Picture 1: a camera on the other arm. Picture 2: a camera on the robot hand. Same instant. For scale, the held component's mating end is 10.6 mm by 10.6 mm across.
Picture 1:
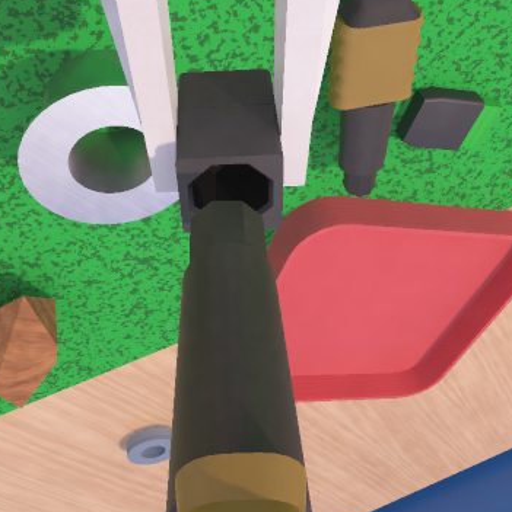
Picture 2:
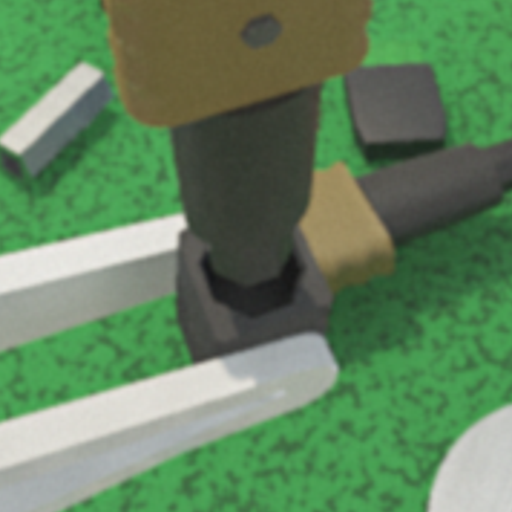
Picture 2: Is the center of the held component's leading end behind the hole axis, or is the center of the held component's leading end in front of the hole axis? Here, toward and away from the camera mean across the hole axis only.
in front
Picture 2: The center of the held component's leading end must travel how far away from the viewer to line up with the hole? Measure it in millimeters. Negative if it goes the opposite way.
1.5
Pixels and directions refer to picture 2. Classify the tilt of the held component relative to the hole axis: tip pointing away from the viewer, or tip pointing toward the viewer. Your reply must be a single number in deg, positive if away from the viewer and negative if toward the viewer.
2
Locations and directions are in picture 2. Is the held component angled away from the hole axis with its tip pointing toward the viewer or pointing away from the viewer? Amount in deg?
away, 2°
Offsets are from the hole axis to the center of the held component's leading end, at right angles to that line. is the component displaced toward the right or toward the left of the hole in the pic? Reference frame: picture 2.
toward the left
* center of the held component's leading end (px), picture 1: x=226, y=226
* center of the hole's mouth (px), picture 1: x=231, y=195
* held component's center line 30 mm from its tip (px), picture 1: x=234, y=412
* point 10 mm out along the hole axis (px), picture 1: x=233, y=243
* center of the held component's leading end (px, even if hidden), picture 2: x=248, y=245
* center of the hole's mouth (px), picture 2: x=253, y=265
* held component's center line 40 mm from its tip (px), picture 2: x=242, y=66
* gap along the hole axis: 7.9 mm
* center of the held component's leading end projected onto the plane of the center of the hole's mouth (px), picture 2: x=245, y=275
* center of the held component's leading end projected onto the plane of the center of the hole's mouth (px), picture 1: x=224, y=189
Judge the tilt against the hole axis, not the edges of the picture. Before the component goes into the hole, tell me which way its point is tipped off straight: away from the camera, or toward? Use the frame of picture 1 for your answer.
Away
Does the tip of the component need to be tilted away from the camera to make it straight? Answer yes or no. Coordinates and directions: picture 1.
no
